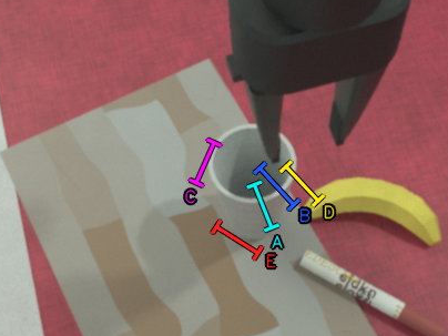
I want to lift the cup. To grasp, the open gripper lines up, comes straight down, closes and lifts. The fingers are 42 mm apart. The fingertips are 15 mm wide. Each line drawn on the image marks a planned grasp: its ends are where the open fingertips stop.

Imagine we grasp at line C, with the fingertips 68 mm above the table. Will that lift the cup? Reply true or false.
false
